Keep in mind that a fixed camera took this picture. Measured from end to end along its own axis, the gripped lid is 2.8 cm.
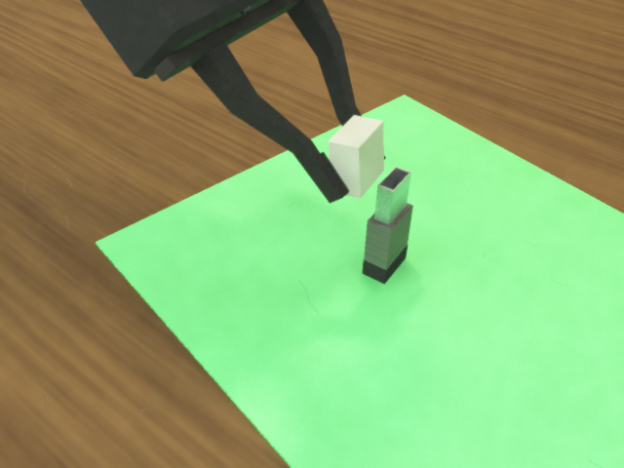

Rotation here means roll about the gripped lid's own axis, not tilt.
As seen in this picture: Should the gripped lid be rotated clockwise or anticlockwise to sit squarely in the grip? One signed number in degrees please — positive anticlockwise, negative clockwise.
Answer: -6

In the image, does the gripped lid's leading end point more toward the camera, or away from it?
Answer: away

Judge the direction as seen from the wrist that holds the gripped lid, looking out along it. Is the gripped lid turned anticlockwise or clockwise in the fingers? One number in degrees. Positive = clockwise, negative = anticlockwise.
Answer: -6

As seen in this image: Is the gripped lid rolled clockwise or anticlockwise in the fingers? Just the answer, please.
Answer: anticlockwise
